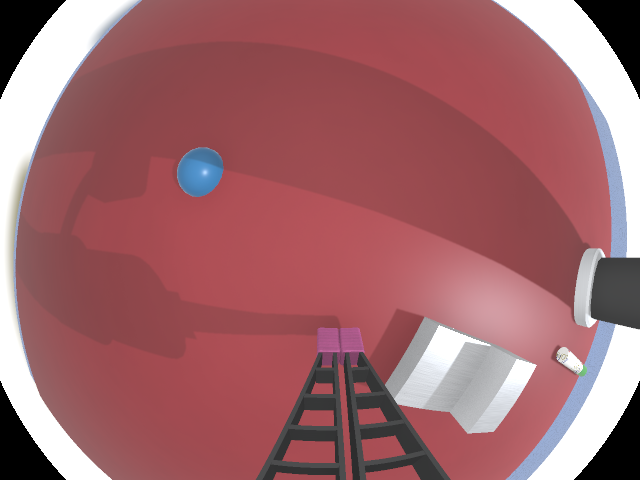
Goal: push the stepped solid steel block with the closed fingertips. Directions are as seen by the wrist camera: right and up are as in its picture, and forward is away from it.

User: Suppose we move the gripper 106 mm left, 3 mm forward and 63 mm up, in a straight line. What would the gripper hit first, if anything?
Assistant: Nothing

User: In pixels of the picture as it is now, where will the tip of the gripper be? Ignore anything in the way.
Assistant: (155, 212)

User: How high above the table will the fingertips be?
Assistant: 7 mm
